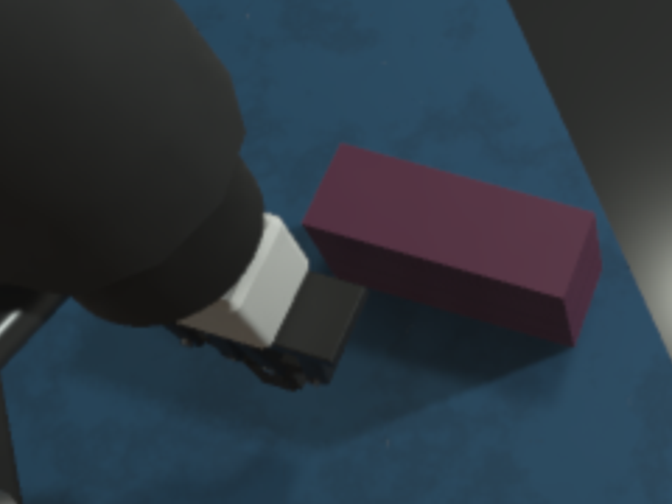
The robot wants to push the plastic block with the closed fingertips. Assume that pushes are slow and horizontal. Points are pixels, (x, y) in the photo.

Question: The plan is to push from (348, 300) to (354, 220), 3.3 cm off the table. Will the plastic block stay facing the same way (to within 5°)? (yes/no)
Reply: no
